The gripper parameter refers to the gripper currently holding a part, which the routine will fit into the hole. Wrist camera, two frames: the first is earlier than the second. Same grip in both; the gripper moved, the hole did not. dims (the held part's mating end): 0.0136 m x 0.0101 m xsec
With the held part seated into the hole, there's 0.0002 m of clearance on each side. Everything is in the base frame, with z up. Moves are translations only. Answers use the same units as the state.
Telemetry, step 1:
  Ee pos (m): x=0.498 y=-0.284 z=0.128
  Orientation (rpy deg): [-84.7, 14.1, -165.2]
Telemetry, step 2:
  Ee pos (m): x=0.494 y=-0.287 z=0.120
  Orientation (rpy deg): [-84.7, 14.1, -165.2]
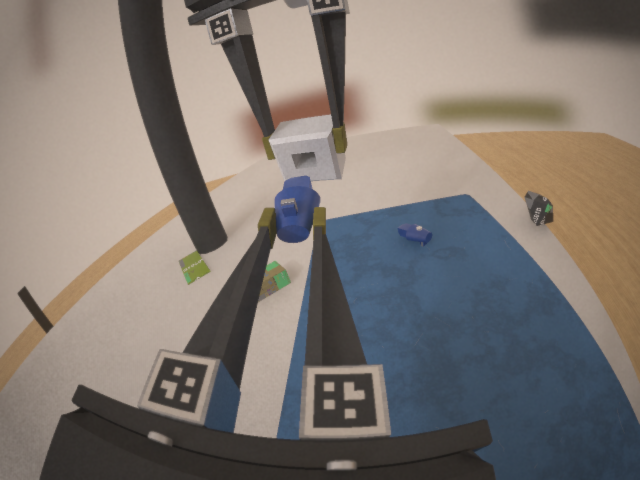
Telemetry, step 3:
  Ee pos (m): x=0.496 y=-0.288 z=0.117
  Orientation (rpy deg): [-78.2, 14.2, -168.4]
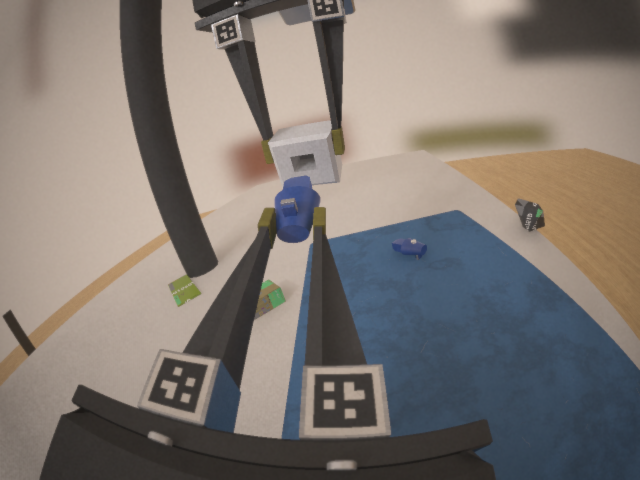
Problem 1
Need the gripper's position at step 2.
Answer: x=0.494 y=-0.287 z=0.120
